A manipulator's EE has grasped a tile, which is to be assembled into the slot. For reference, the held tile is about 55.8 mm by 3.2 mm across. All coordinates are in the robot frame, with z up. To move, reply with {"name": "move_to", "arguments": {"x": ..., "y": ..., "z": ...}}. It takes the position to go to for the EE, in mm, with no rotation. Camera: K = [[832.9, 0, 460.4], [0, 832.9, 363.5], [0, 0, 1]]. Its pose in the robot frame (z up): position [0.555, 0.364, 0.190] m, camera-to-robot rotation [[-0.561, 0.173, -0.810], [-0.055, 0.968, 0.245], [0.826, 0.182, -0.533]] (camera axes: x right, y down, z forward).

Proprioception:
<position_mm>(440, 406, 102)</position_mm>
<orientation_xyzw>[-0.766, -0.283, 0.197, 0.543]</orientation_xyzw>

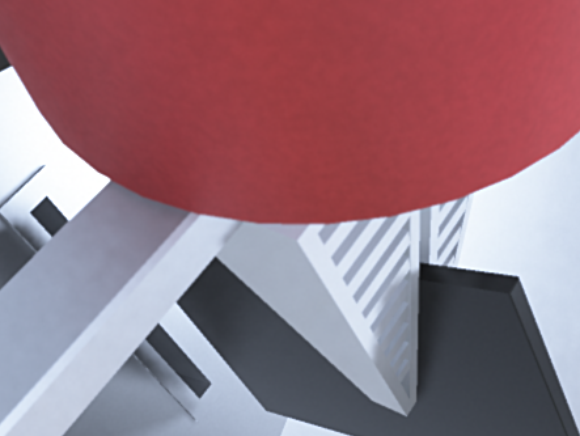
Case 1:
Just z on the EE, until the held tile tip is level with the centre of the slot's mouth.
{"name": "move_to", "arguments": {"x": 440, "y": 406, "z": 89}}
